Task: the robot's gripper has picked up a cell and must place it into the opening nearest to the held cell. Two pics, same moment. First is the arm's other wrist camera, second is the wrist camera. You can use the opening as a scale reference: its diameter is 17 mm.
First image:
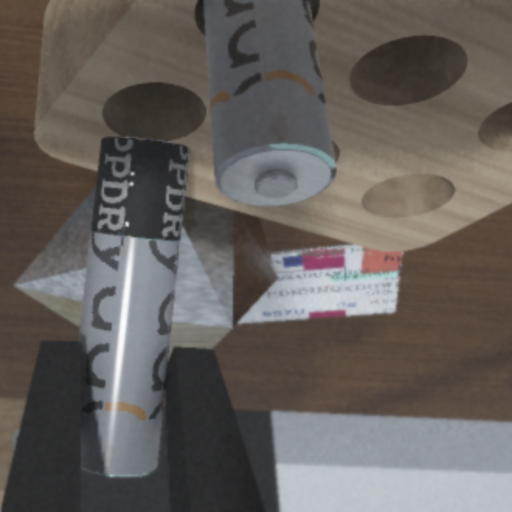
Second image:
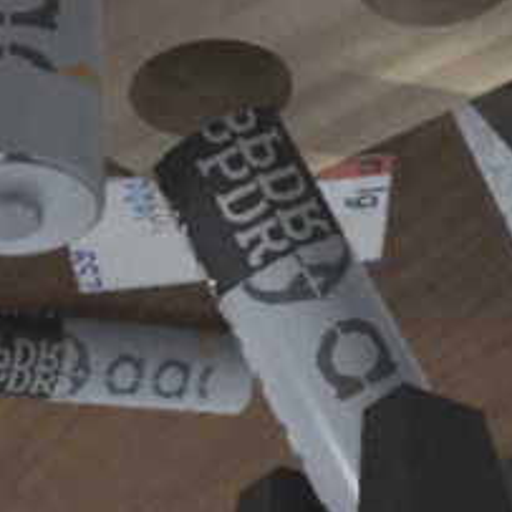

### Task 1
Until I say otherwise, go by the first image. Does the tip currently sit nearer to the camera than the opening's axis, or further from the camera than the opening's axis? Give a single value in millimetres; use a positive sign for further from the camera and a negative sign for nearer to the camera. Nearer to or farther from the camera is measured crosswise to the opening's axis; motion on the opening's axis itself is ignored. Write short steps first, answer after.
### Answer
The first image: tip at [145, 142], opening at [154, 114]
The second image: tip at [212, 140], opening at [211, 91]
Let g be the gap along the axis, d the offset away from the first image's camera, and s the offset to the right in the first image
s ≈ -1.4 mm
In the first image it looks 4.4 mm out along the axis: 0.82 g + 0.58 d = 4.4
In the second image it looks -0.3 mm across the axis (right is positive): 0.91 d + 0.42 s = -0.3
Solving: g = 5.1 mm, d = 0.3 mm
Final answer: 0.3
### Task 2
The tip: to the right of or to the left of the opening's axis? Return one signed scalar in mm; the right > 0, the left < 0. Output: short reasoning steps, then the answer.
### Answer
Tip at [145, 142], opening at [154, 114]
Gap along the axis ≈ 5.3 mm
Pushed straight in, it lands at [145, 115]
Its miss has a component of 8.6 px to the left
Scale that way ≈ 6.12 px/mm
Offset = 8.6 / 6.12 = 1.4 mm
Final answer: -1.4
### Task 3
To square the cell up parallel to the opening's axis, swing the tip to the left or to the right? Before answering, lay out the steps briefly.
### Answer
Tip at [145, 142]
50 mm back along its center line: [110, 461]
If it were straight, that would be at [148, 475]
The difference has a component of 42.4 px to the left
At about 7.14 px/mm, that's 42.4 / 7.14 = 5.9 mm
Its back end leans asin(5.9 / 50) = 7° that way, so its tip points to the right
Final answer: Left
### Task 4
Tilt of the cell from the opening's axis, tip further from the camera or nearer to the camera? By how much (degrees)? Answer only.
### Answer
Nearer, 28 deg
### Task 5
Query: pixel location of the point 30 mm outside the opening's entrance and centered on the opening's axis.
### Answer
[156, 285]
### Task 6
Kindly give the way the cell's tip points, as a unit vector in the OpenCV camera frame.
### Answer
[0.11, -0.99, 0.08]
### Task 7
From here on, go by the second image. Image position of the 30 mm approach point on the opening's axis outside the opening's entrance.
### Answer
[235, 357]
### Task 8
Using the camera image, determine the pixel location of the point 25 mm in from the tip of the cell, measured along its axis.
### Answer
[330, 360]
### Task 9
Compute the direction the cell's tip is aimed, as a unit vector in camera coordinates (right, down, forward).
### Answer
[-0.48, -0.85, 0.23]
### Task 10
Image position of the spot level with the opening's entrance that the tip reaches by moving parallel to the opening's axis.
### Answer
[209, 99]
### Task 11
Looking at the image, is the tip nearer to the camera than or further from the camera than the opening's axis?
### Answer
Further
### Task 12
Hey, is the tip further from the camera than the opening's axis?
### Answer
Yes
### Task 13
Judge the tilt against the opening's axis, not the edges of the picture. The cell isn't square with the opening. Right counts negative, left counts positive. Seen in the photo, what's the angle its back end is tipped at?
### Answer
-22°
